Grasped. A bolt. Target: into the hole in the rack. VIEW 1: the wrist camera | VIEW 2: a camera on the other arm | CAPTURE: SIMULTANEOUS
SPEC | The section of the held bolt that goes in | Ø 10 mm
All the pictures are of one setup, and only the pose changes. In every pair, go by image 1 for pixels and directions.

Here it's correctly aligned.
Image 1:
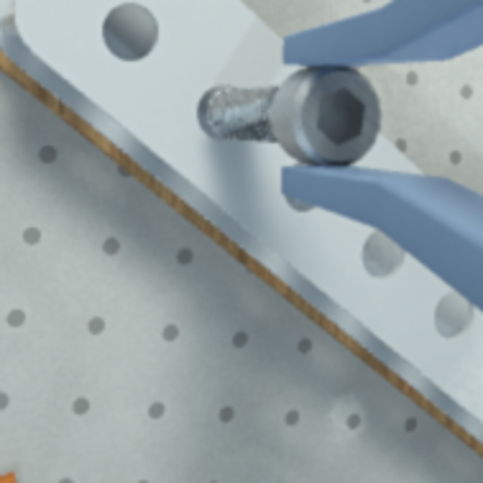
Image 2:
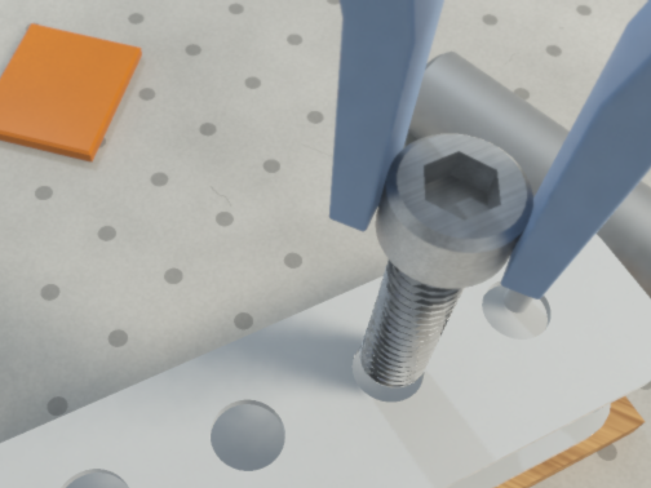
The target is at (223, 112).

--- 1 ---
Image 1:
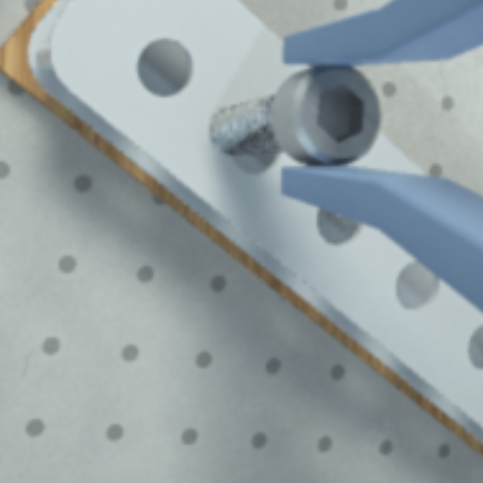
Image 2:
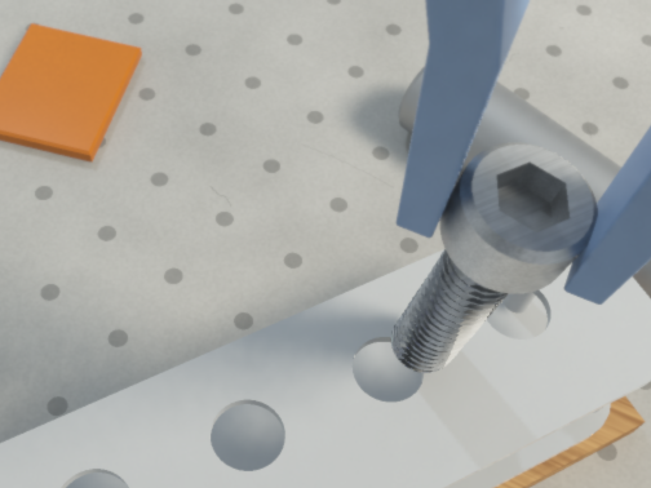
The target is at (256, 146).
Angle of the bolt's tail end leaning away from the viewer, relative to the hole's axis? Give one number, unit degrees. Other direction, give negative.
1

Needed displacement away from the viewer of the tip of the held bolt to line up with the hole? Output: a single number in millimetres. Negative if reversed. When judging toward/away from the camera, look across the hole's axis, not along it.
6
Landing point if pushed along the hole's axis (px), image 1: (229, 130)

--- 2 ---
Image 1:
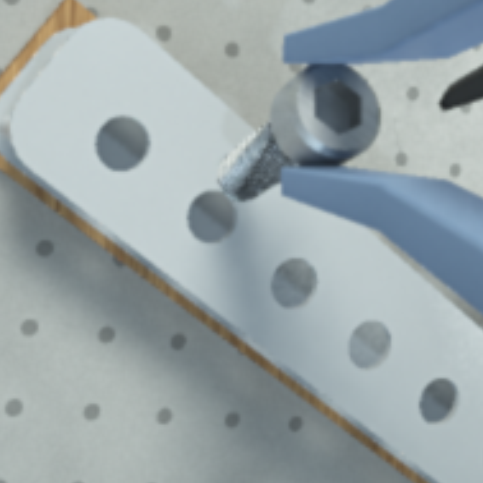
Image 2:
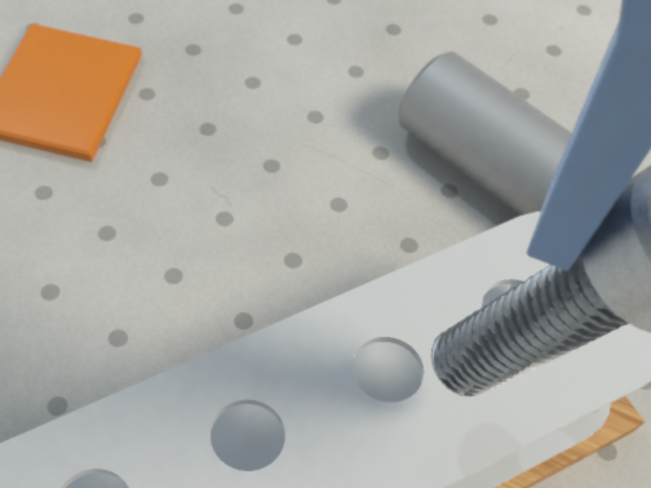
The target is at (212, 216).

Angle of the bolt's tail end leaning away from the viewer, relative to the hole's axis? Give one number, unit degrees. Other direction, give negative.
-7
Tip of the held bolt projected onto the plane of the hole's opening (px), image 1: (217, 172)

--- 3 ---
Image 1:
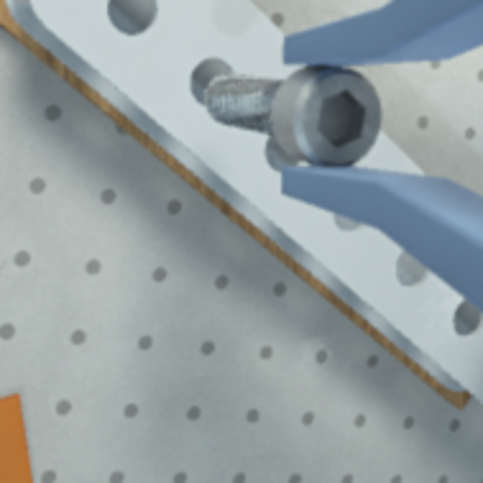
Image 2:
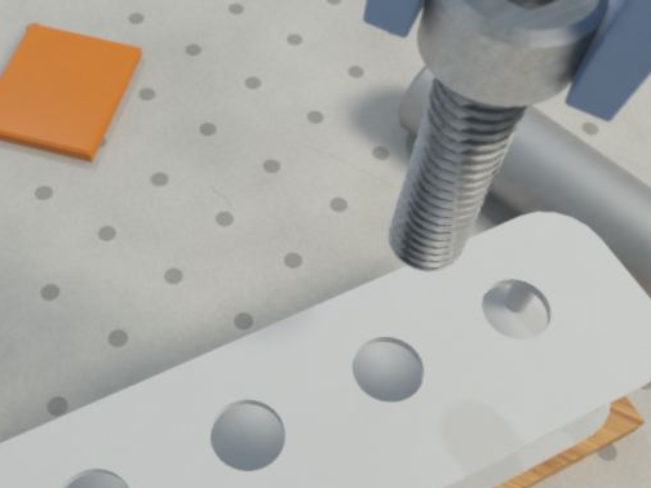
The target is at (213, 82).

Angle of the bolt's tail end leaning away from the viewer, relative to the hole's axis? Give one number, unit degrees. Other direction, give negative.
0

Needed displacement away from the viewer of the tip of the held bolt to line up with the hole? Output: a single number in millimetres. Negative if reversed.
7
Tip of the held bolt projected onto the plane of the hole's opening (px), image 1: (181, 90)

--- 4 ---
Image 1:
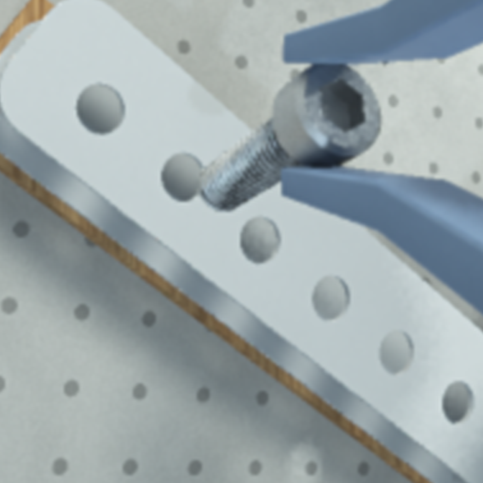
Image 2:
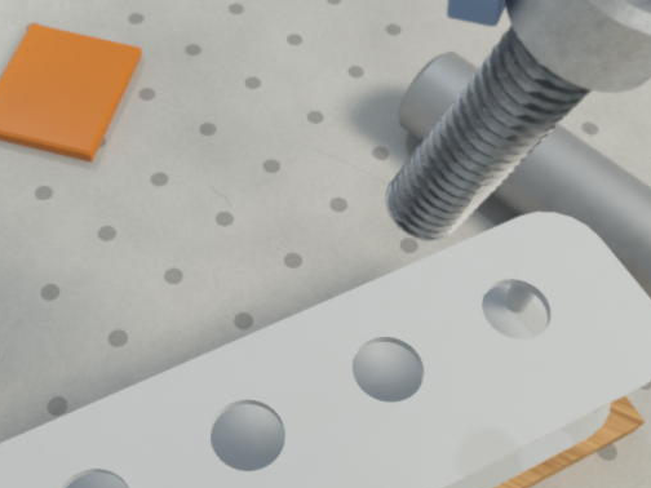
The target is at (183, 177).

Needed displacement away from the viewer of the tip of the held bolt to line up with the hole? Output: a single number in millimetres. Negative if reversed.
8
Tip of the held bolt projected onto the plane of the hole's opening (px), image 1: (154, 195)

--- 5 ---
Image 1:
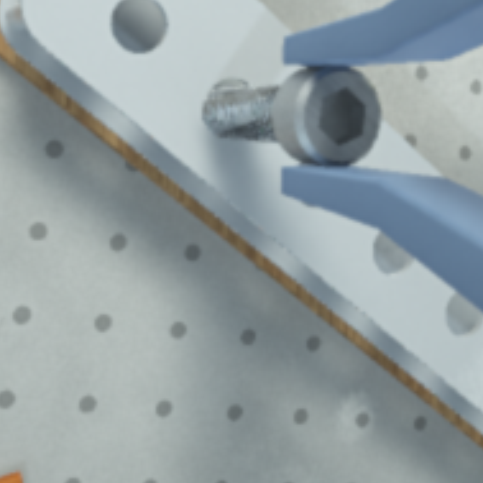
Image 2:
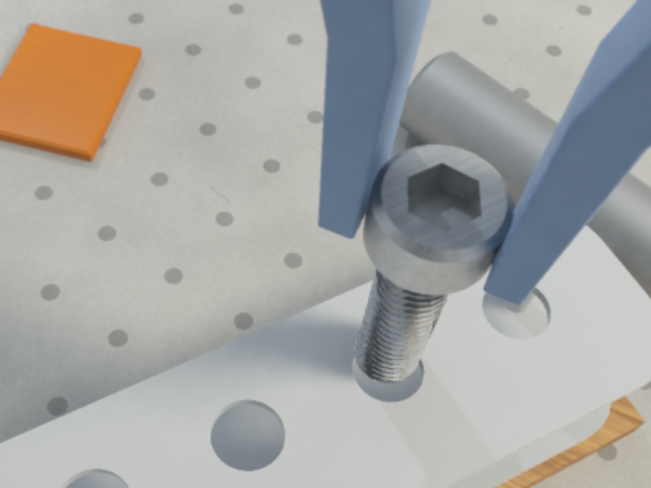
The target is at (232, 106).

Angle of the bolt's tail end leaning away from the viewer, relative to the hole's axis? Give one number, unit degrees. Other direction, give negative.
2

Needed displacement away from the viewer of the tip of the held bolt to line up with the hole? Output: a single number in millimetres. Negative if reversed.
2
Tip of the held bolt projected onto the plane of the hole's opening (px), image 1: (223, 112)
